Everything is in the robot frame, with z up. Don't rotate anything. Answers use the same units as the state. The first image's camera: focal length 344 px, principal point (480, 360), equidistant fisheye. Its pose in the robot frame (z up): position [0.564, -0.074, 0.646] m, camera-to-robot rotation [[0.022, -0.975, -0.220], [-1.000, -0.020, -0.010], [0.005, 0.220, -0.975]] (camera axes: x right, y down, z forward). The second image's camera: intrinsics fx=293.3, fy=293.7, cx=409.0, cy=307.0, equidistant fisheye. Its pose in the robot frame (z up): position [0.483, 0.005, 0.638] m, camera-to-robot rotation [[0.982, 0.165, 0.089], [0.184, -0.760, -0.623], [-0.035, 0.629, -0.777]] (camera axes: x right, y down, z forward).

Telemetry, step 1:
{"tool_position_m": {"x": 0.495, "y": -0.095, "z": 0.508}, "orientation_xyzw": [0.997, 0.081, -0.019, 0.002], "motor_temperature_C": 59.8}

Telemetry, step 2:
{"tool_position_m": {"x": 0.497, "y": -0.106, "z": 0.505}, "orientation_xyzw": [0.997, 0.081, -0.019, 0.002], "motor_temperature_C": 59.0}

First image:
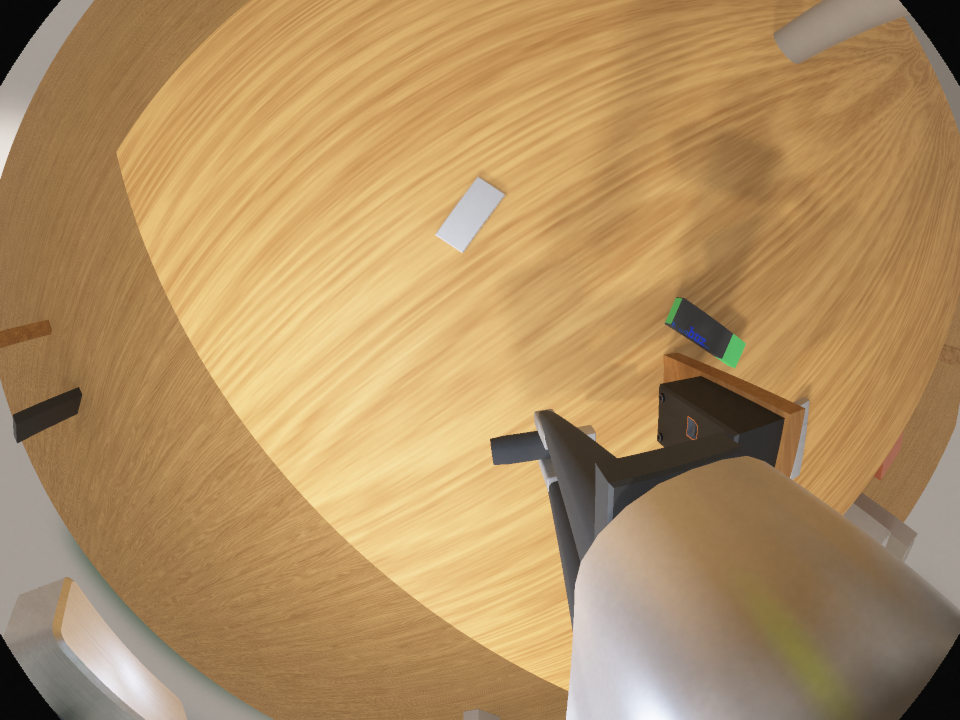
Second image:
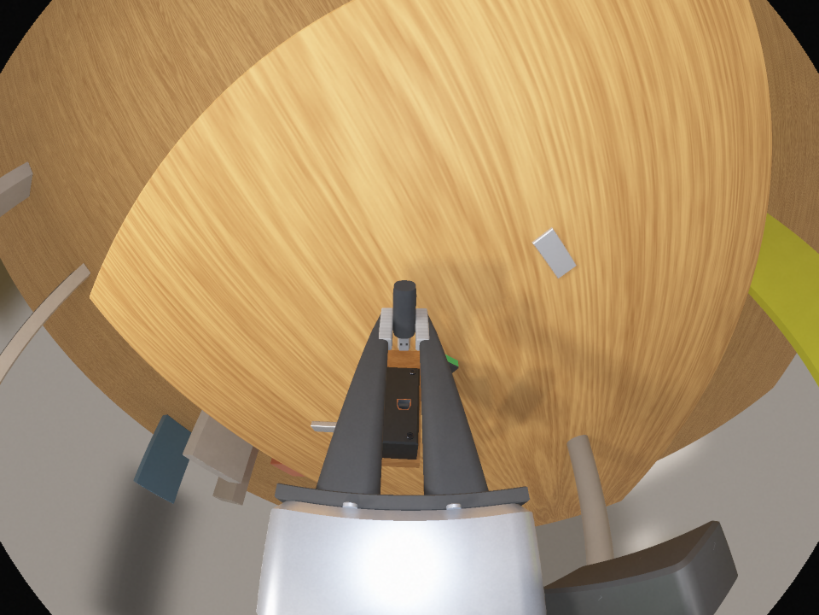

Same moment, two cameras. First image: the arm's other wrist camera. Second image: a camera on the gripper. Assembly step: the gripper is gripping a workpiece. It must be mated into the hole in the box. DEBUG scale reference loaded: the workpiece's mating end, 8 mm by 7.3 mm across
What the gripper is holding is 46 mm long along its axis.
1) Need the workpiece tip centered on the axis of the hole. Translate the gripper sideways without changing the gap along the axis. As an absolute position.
{"x": 0.498, "y": -0.106, "z": 0.521}
